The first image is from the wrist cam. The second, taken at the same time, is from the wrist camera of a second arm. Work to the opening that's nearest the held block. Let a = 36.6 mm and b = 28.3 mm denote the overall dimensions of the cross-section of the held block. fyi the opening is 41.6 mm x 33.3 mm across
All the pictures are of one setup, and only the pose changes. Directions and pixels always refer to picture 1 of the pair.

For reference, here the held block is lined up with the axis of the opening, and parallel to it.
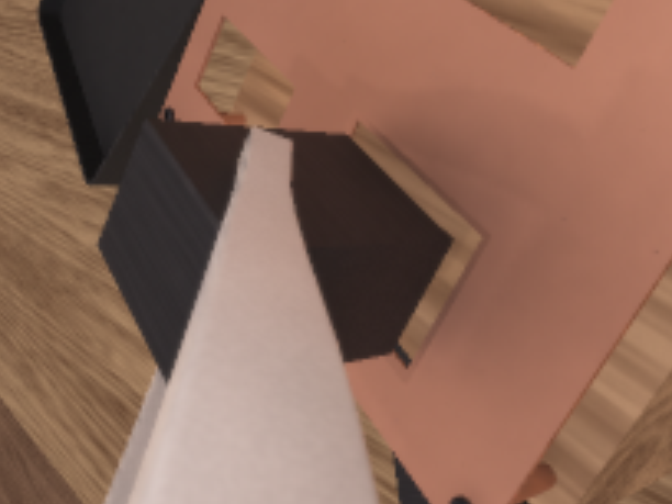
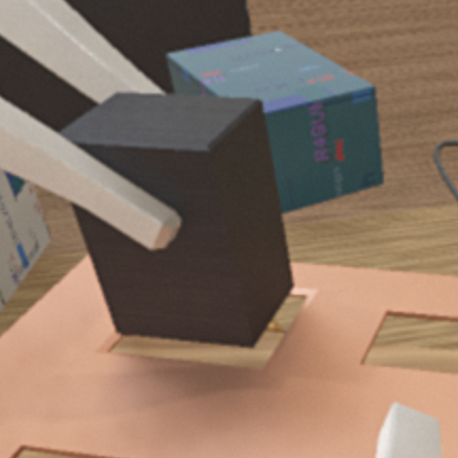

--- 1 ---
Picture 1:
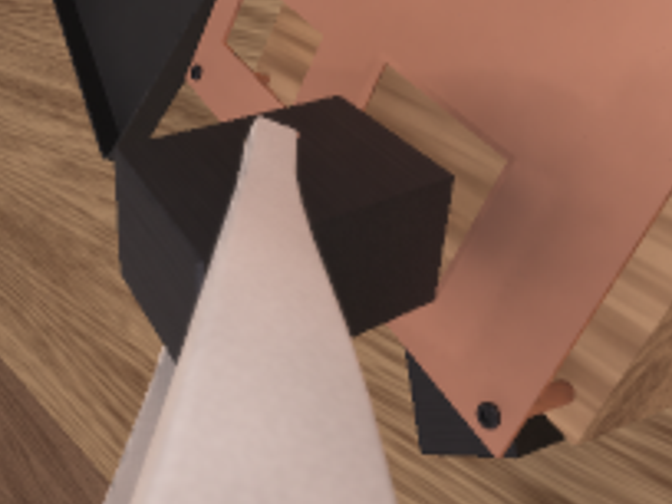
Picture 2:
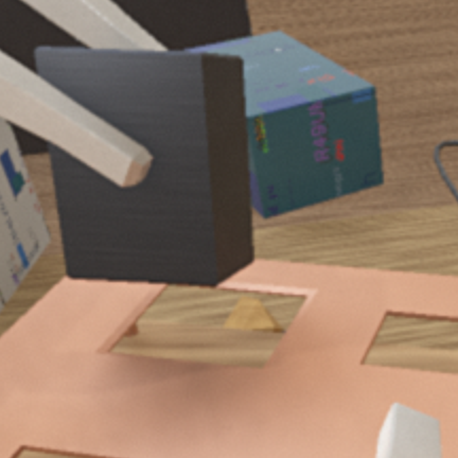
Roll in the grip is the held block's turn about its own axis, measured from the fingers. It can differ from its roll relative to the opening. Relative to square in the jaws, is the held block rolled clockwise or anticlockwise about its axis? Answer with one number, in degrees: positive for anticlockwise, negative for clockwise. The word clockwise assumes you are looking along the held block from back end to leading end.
+7
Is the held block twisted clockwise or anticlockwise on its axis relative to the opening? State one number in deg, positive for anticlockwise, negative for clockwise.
+7
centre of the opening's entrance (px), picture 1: (406,170)
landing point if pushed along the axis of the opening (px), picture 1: (431,191)
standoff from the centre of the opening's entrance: 14 mm

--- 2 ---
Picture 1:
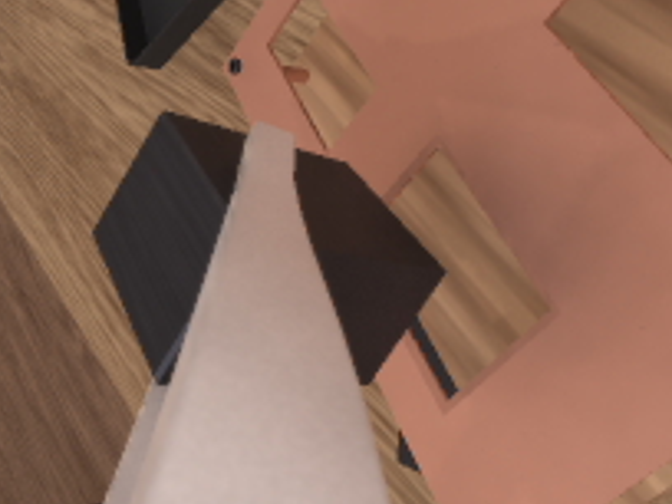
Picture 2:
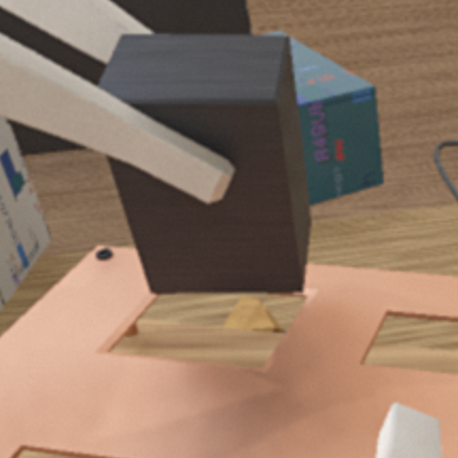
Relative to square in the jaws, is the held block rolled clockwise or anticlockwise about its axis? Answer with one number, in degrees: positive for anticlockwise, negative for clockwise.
0
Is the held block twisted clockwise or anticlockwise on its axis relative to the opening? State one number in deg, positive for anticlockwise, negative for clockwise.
+14
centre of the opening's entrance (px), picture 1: (440,270)
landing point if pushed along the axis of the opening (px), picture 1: (406,263)
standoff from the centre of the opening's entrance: 15 mm

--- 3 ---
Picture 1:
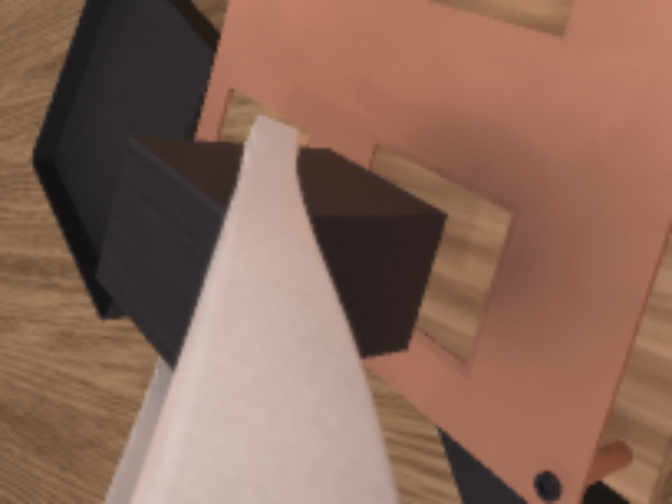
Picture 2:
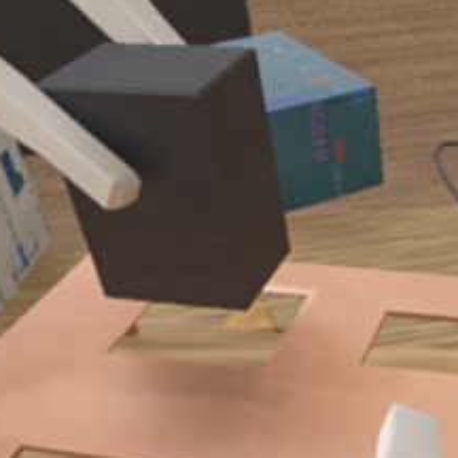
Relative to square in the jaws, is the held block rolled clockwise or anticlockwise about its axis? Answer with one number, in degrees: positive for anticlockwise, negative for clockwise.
+14
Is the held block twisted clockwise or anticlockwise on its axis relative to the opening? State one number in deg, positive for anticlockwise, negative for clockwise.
0
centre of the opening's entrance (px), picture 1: (414,245)
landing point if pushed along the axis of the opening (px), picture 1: (412,239)
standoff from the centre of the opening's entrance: 14 mm

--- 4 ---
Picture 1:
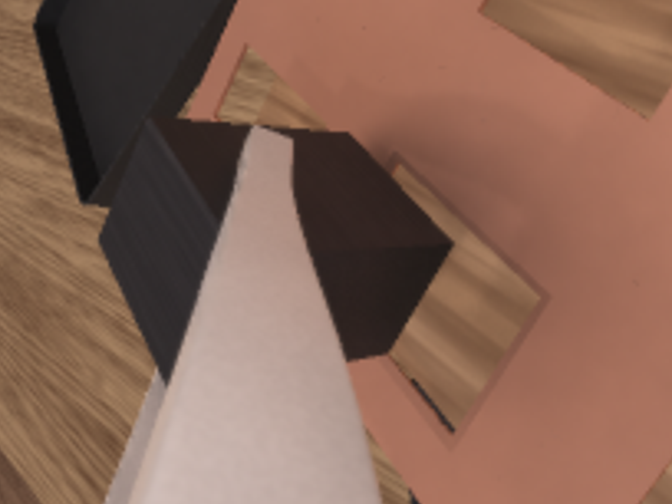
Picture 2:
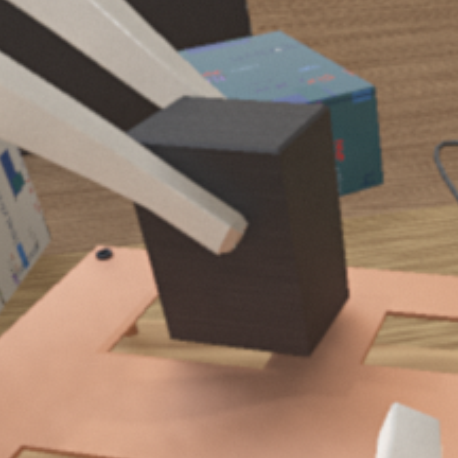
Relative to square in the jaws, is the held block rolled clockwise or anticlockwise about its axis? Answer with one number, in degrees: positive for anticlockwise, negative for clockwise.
-2
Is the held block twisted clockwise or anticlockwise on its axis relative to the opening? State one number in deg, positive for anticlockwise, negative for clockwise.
-2
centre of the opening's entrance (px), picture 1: (420,290)
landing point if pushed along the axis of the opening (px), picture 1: (377,237)
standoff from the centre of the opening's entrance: 2 mm

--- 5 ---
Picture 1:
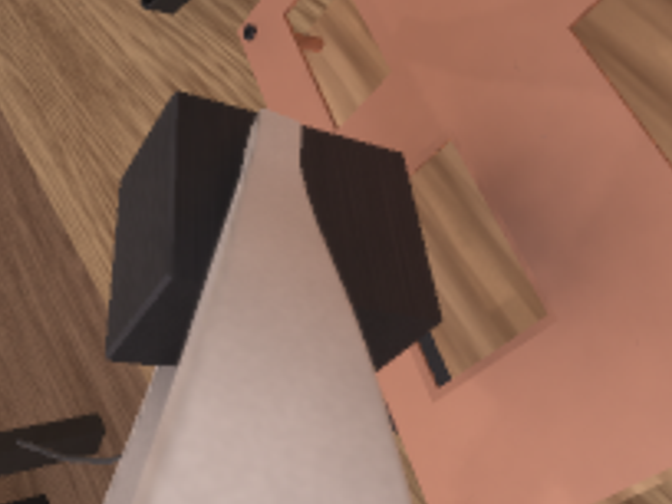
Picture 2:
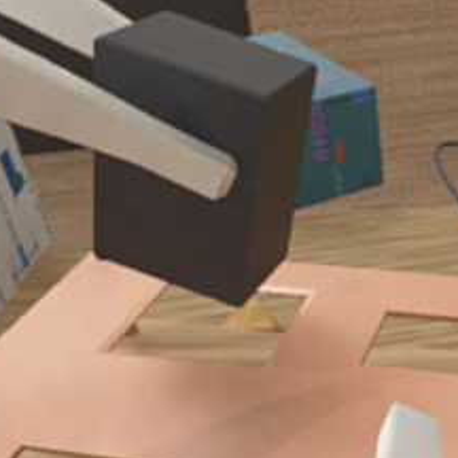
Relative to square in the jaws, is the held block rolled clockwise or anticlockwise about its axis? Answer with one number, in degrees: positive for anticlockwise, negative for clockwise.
-21
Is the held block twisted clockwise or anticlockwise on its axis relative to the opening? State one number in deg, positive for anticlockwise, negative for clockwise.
-1
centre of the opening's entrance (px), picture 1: (441,261)
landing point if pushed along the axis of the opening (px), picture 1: (441,262)
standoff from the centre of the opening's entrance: 18 mm
